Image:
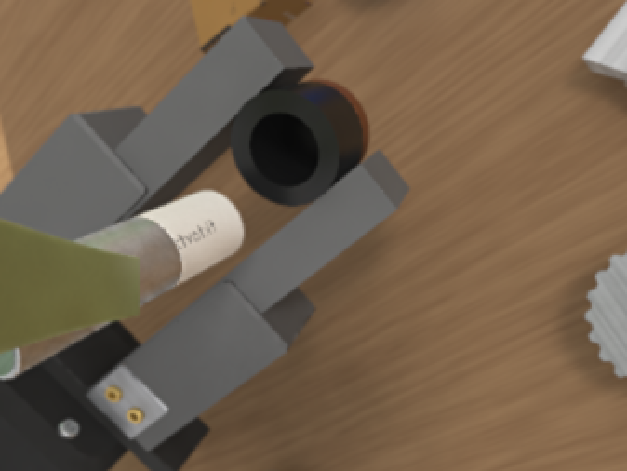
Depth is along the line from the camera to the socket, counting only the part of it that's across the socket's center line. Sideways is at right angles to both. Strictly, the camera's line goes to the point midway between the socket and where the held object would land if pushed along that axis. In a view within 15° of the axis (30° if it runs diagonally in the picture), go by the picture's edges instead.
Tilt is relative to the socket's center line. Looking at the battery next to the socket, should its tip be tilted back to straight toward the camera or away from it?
Its tip should be tilted back away from the camera.
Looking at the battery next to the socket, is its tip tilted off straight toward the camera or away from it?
Its tip is tilted off toward the camera.
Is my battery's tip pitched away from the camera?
No.
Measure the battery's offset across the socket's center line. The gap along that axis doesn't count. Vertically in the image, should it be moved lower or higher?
Higher
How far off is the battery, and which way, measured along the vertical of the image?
6.0 mm toward the bottom
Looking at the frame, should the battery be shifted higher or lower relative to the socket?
Higher
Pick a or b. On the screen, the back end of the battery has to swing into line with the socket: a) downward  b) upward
a
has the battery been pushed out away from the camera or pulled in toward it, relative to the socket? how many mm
pushed out away from the camera, 17.1 mm
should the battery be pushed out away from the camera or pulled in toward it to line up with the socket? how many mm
pulled in toward the camera, 17.1 mm
